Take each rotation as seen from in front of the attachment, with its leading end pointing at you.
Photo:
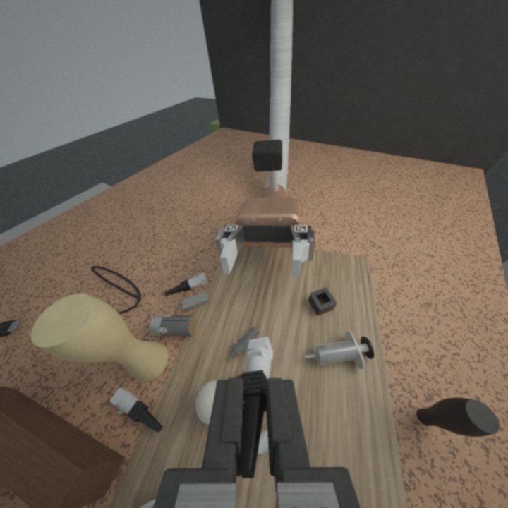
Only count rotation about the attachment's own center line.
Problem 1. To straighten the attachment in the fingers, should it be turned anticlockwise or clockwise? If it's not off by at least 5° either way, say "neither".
anticlockwise
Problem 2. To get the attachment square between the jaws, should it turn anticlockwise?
yes
